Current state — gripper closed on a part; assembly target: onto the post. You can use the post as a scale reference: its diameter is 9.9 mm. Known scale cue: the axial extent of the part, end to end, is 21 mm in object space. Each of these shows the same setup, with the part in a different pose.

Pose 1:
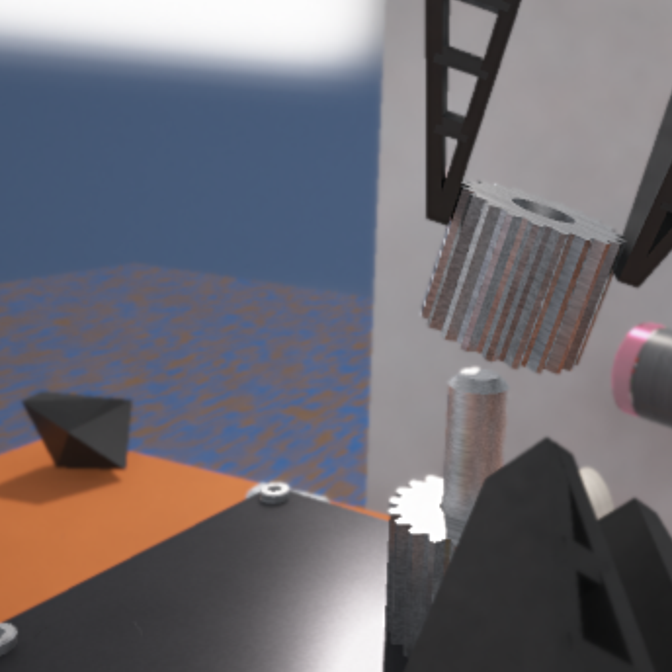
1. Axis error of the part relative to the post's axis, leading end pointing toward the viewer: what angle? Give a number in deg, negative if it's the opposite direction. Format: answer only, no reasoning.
-6
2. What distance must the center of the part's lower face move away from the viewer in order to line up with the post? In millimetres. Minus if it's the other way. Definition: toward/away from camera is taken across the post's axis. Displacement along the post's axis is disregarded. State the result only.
-1.7
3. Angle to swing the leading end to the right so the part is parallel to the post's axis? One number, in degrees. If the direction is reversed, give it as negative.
15
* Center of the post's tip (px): (479, 374)

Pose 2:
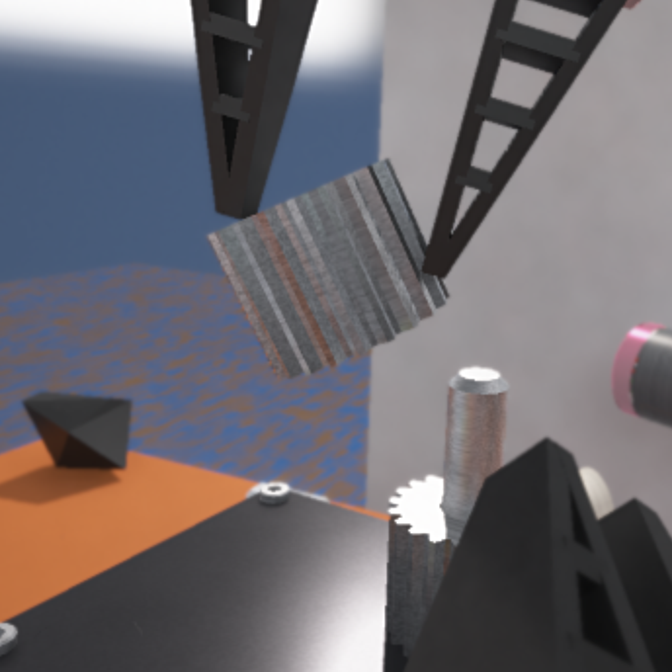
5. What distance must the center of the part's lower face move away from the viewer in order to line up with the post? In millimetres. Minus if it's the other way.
11.6
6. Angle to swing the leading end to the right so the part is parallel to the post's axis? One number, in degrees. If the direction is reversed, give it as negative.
-27
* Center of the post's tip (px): (479, 374)

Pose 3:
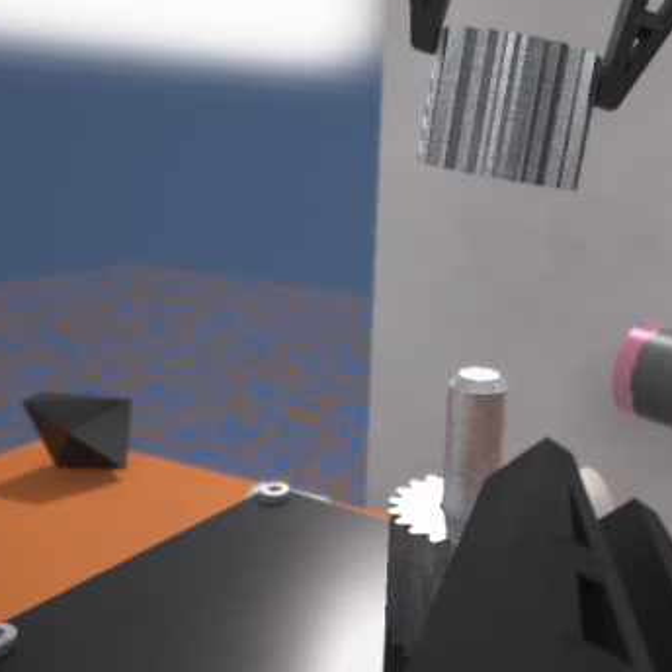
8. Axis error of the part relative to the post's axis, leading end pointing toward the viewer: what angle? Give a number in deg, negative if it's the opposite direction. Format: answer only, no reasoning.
0
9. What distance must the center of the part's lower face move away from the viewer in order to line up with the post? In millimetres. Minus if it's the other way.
-10.8
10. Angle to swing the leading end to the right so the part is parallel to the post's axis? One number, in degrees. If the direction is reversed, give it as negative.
6
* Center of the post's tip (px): (479, 374)

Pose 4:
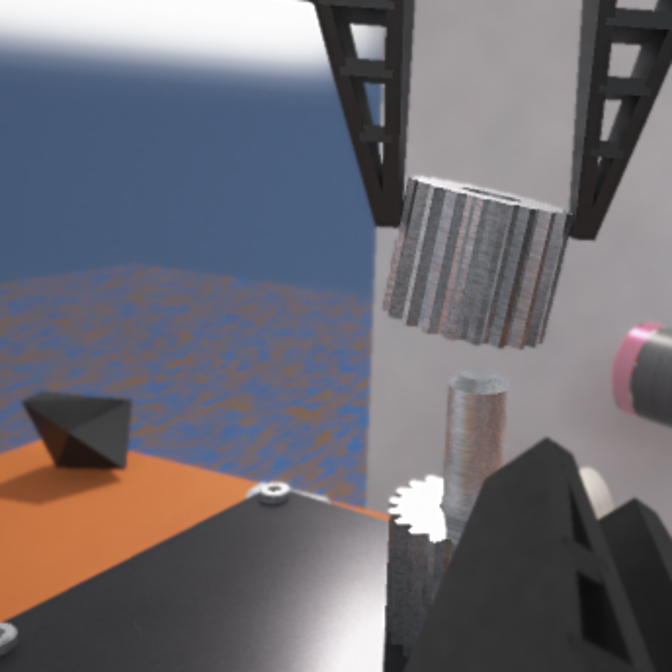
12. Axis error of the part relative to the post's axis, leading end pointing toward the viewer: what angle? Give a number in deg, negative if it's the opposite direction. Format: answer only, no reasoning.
0
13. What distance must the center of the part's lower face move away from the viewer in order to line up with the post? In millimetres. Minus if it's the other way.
-3.6
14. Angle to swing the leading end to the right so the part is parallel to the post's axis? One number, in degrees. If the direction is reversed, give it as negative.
9
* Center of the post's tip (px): (479, 374)

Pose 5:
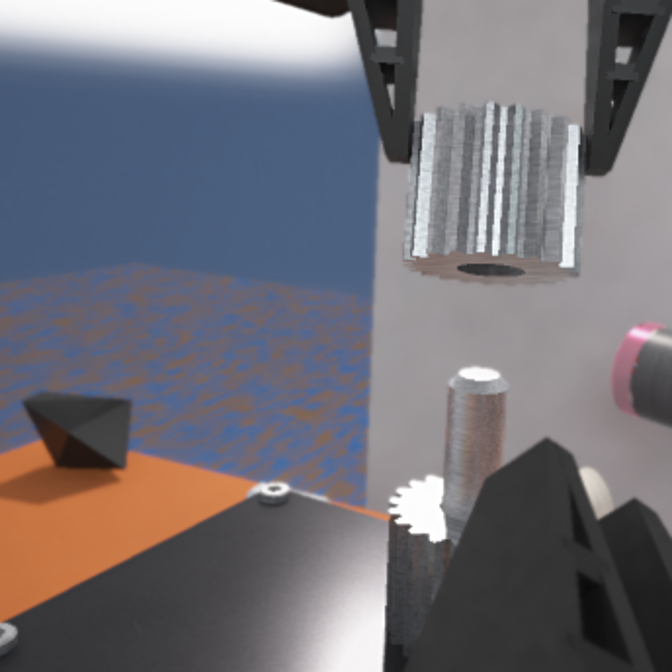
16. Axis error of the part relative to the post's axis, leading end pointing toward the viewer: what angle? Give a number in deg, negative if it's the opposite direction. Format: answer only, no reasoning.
20
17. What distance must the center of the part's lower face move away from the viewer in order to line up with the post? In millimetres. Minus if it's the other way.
4.6
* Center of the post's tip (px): (479, 374)

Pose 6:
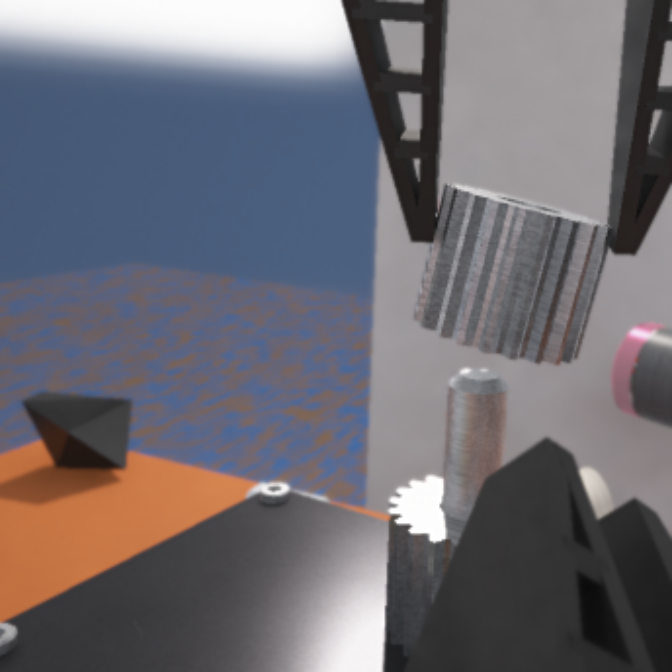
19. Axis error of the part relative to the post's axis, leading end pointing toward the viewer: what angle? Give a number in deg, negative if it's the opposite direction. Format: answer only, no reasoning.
1
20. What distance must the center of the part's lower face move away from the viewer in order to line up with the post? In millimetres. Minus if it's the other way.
0.2
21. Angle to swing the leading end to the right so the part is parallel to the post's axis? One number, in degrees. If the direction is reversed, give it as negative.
11
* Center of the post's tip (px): (479, 374)

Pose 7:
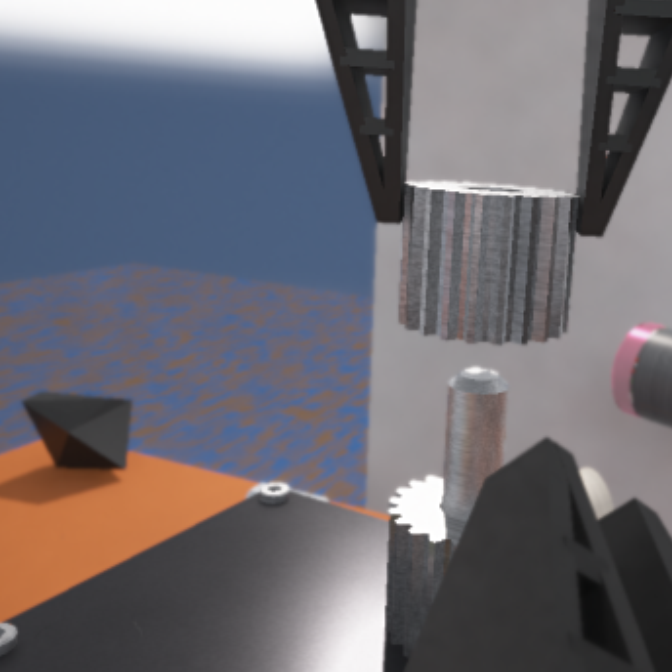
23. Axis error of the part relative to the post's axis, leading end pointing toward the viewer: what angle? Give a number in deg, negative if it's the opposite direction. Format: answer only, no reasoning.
0
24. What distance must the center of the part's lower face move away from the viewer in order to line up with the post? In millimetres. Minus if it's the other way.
0.0
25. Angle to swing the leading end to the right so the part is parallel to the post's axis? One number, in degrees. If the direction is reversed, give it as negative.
0
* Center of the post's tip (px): (479, 374)

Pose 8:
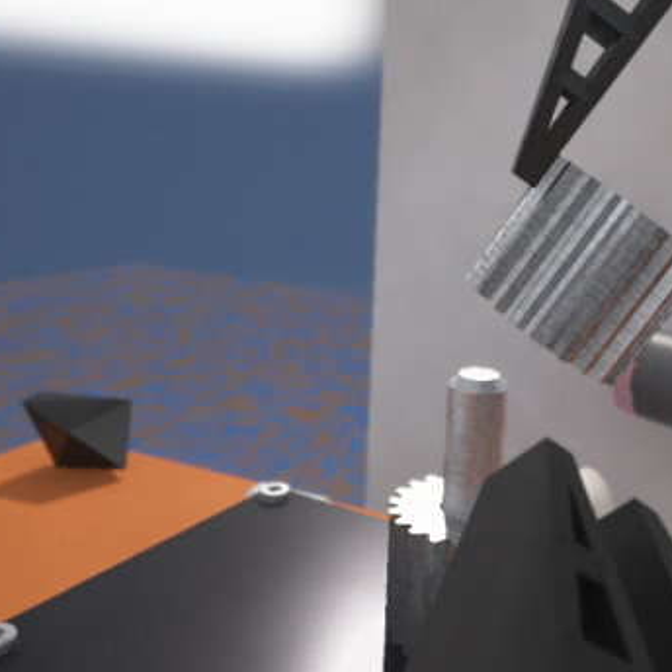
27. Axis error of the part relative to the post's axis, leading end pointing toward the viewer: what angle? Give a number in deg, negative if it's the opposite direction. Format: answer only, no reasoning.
2
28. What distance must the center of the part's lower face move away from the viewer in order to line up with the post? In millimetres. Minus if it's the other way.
10.5
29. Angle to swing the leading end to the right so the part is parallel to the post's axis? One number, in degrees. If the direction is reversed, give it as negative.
32
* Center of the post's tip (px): (479, 374)
